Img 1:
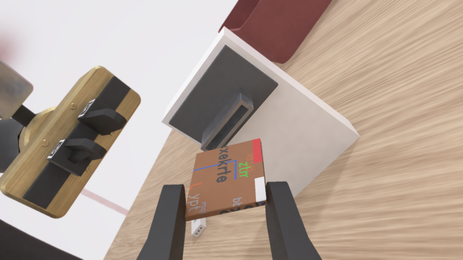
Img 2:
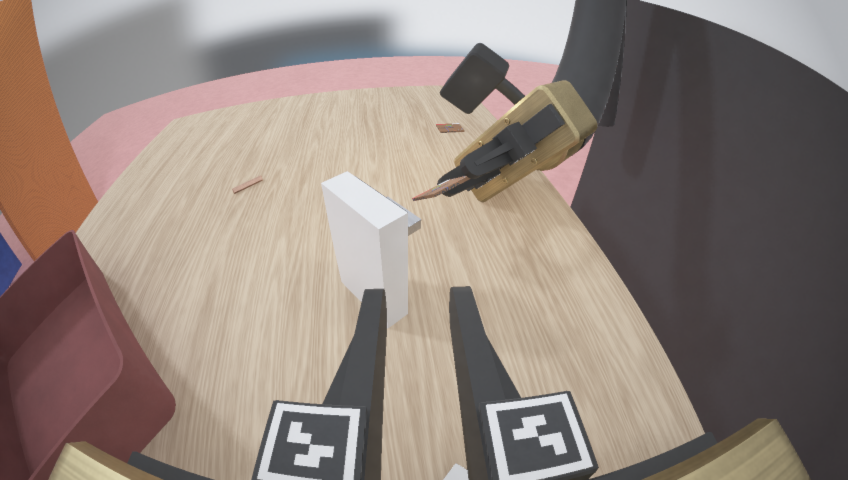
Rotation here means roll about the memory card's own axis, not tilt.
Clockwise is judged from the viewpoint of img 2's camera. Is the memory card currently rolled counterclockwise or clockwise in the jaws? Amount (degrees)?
clockwise, 17°

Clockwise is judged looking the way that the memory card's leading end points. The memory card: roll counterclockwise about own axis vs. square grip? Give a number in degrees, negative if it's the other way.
17

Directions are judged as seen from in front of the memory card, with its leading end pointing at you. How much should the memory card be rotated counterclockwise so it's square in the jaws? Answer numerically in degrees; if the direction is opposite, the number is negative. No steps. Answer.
17

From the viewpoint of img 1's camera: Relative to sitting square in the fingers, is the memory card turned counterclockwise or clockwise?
counterclockwise
